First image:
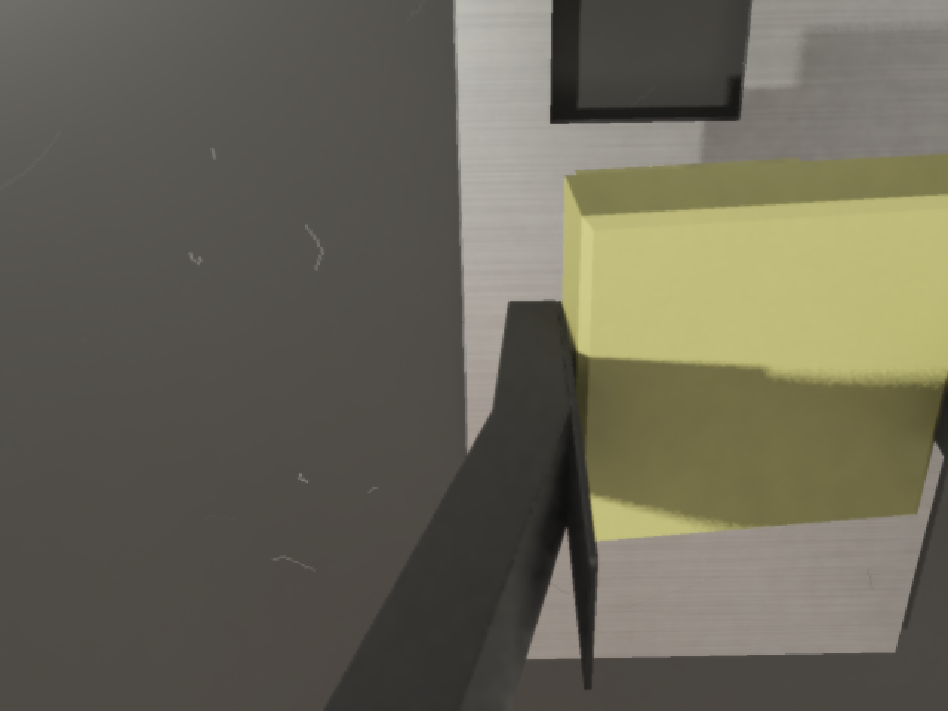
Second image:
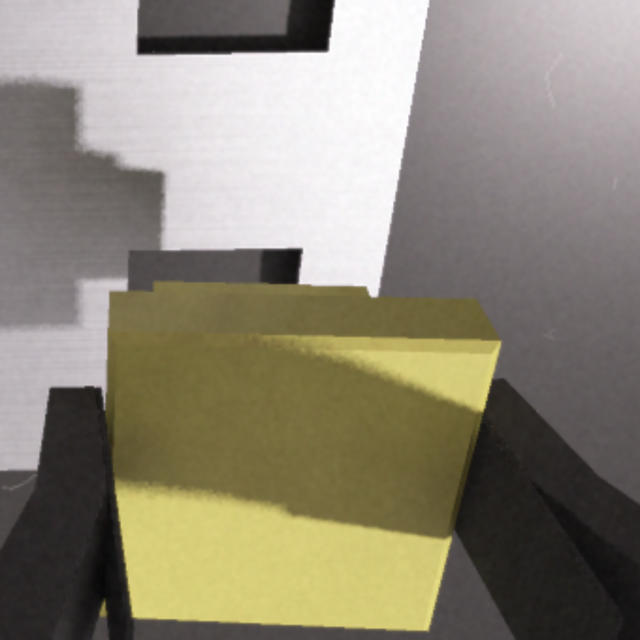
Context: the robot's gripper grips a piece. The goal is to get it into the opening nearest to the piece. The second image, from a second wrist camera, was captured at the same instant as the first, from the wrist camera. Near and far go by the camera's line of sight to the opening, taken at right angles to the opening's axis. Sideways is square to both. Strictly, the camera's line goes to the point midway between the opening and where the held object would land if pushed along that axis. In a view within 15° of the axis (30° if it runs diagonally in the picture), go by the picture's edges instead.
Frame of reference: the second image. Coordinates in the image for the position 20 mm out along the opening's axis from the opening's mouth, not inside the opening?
(231, 356)
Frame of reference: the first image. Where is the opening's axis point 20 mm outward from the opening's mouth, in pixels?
(667, 111)
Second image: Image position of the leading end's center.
(252, 343)
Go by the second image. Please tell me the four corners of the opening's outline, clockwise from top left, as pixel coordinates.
(128, 250), (303, 247), (290, 348), (124, 351)
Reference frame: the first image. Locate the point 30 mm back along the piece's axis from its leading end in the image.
(751, 354)
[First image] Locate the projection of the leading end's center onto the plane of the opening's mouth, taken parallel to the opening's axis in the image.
(647, 127)
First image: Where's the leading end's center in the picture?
(681, 230)
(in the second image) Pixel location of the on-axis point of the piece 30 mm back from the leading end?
(275, 466)
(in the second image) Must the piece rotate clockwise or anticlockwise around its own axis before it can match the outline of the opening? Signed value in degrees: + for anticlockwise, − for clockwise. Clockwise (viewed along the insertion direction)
0
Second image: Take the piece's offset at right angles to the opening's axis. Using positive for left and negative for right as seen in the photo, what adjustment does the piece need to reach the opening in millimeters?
+3.5 mm
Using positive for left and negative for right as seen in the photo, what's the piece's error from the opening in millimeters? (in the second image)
-3.5 mm
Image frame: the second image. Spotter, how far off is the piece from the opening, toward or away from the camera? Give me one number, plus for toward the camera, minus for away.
+9.6 mm
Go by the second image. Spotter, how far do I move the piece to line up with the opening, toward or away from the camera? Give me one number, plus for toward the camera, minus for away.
-9.6 mm
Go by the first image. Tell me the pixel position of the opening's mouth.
(648, 62)
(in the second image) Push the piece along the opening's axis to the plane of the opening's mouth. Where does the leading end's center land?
(213, 244)
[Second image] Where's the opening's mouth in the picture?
(211, 300)
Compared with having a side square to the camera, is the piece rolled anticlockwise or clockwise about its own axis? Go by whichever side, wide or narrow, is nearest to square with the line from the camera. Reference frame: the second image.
clockwise
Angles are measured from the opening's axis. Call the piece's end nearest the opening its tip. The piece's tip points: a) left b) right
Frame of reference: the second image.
b
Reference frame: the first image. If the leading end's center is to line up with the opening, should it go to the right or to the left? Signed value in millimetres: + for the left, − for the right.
-3.5
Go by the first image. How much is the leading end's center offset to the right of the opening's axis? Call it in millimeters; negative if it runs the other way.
-3.5
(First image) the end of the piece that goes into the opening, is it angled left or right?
left
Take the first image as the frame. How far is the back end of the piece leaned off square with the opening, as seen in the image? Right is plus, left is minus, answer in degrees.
5°
